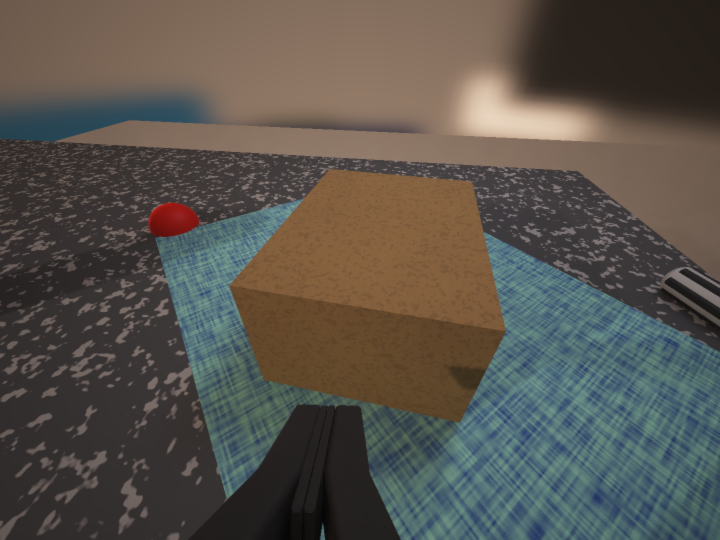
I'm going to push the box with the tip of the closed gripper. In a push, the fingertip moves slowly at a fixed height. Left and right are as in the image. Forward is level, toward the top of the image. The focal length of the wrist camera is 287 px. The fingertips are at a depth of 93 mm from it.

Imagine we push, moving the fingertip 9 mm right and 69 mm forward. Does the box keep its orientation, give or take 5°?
Yes
